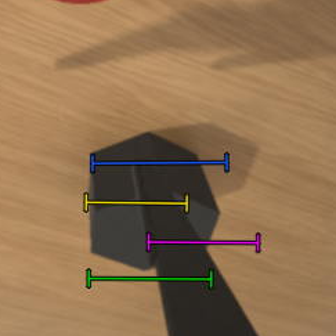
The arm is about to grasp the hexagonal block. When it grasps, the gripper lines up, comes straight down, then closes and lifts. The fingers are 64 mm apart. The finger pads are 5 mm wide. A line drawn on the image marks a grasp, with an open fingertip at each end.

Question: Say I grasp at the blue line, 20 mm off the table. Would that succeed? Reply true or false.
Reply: false
